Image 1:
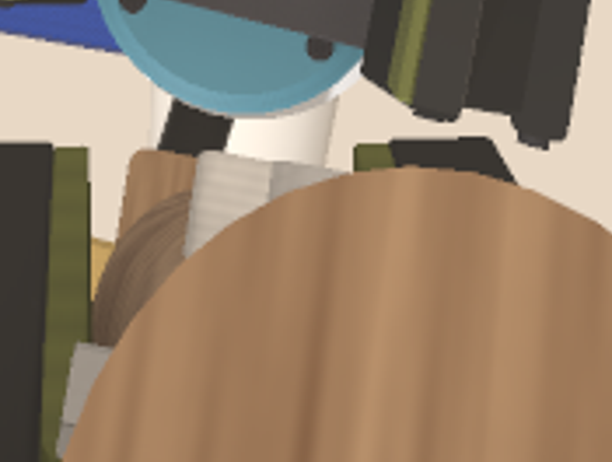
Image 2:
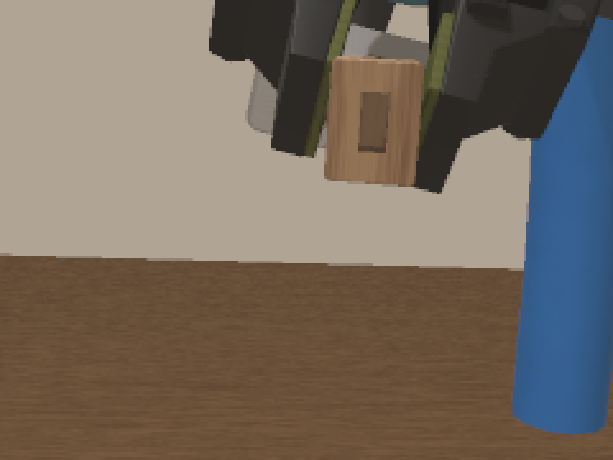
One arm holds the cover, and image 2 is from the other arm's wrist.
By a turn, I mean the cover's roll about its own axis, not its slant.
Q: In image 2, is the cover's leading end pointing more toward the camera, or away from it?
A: Toward
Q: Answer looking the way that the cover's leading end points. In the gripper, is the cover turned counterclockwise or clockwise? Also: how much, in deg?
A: 11 deg clockwise
